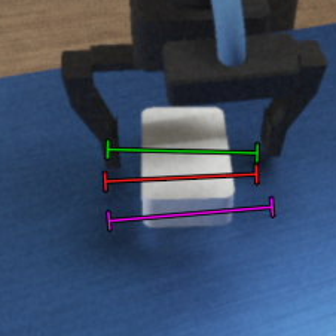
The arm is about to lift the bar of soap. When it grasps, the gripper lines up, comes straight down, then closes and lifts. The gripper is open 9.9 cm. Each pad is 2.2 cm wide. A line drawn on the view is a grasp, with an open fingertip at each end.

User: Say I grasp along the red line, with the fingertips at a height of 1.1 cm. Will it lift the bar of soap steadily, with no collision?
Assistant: Yes.
